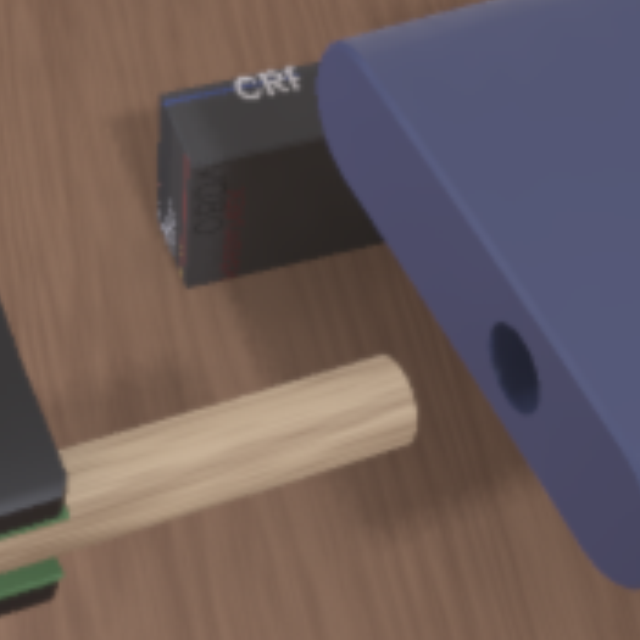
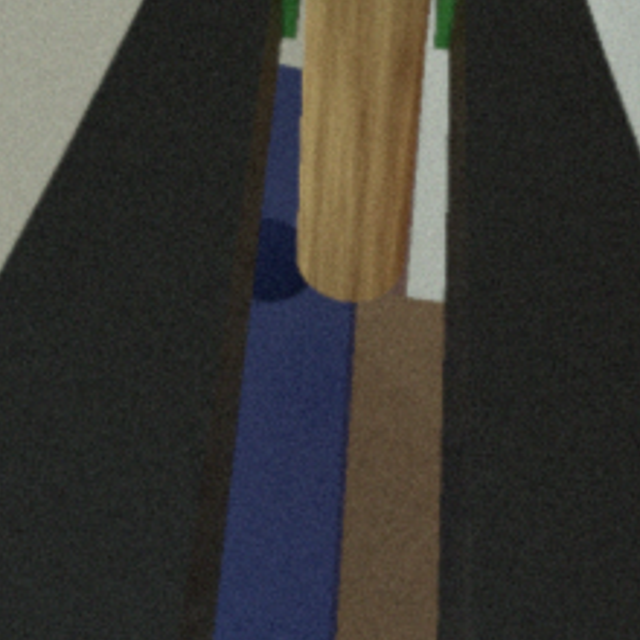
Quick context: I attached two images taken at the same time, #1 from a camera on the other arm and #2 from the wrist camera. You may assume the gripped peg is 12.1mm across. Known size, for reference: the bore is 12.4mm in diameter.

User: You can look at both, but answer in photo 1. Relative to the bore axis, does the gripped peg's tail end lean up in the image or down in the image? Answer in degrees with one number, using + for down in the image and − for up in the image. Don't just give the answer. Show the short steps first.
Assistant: Leading end at (392, 400)
30 mm back along its center line: (183, 464)
If it were straight, that would be at (181, 474)
The difference has a component of 8.4 px up in the image
At about 8.02 px/mm, that's 8.4 / 8.02 = 1.0 mm
Its tail end leans asin(1.0 / 30) = 2° that way, so its leading end points down in the image
Answer: -2

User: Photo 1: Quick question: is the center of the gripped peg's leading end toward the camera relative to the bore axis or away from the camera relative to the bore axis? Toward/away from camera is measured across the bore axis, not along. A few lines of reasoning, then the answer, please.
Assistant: Photo 1: leading end at (392, 400), bore at (513, 369)
Photo 2: leading end at (350, 257), bore at (266, 259)
Let g be the gap along the axis, d the offset away from photo 1's camera, and s the offset downward in photo 1
s ≈ -1.5 mm
In photo 1 it looks 16.2 mm out along the axis: 0.91 g + 0.42 d = 16.2
In photo 2 it looks 9.5 mm across the axis (right is positive): 0.88 d + 0.47 s = 9.5
Solving: g = 12.4 mm, d = 11.6 mm
Answer: Away

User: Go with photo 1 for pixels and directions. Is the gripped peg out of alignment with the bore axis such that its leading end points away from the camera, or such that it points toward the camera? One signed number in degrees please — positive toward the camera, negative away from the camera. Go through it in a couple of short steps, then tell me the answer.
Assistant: Leading end at (392, 400)
30 mm back along its center line: (183, 464)
If it were straight, that would be at (181, 474)
The difference has a component of 4.7 px toward the camera
At about 1.9 px/mm, that's 4.7 / 1.9 = 2.5 mm
Its tail end leans asin(2.5 / 30) = 5° that way, so its leading end points away from the camera
Answer: -5
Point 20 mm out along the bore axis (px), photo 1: (374, 419)
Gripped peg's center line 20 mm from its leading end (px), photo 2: (358, 142)
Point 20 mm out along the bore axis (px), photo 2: (282, 156)
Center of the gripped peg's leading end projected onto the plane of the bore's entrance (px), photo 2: (337, 318)
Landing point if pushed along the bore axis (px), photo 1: (475, 370)

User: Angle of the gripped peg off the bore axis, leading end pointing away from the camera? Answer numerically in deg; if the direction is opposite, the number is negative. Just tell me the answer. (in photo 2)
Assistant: 0
